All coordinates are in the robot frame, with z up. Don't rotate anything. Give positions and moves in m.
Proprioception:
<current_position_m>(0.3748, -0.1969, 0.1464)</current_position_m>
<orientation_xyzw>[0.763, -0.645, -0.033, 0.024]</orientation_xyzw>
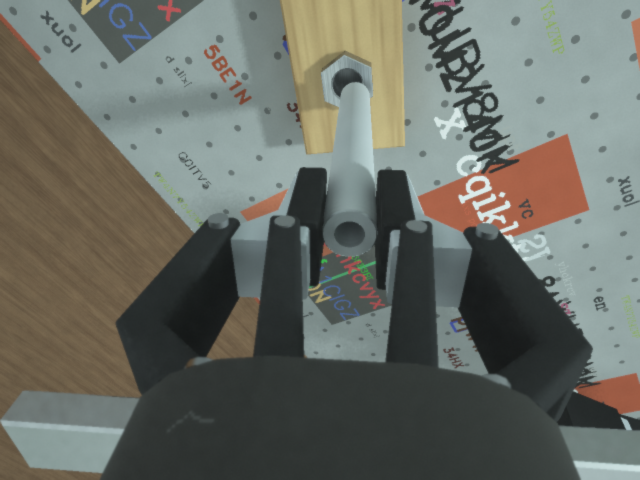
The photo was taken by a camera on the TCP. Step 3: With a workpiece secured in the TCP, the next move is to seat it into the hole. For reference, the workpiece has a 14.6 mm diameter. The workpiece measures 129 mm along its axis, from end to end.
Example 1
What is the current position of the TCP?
(0.3748, -0.1969, 0.1464)
